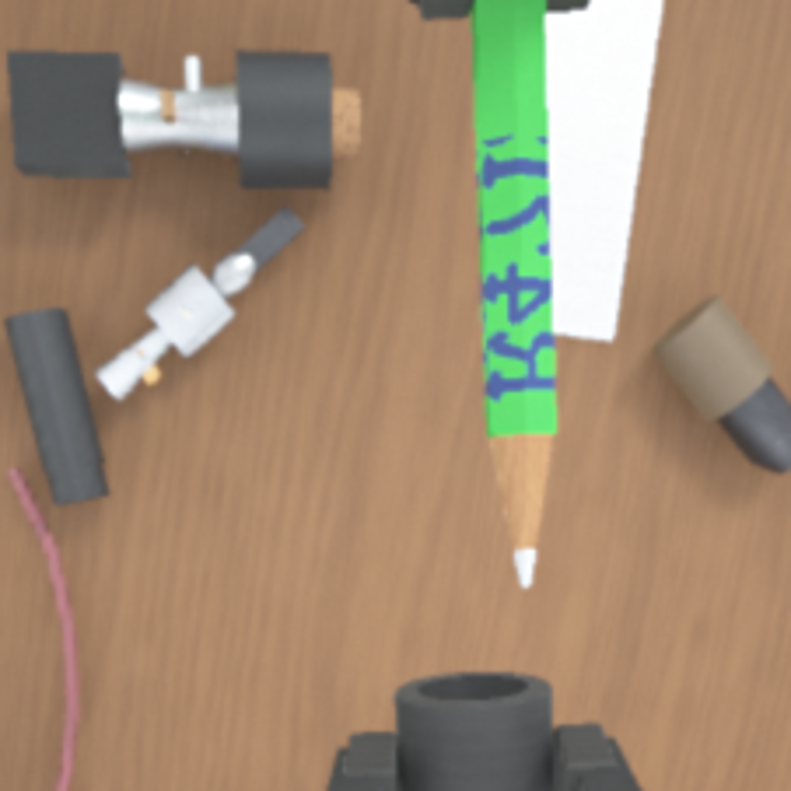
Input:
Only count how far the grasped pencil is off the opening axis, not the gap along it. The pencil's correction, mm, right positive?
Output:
-7.7 mm
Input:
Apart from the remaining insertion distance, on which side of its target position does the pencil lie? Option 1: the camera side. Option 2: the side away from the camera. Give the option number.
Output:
2
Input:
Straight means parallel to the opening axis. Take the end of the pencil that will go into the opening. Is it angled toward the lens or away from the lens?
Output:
Toward the lens
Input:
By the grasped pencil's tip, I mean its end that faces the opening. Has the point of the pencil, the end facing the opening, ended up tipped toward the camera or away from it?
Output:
Toward the camera
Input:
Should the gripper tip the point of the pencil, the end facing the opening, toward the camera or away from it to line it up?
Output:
Away from it
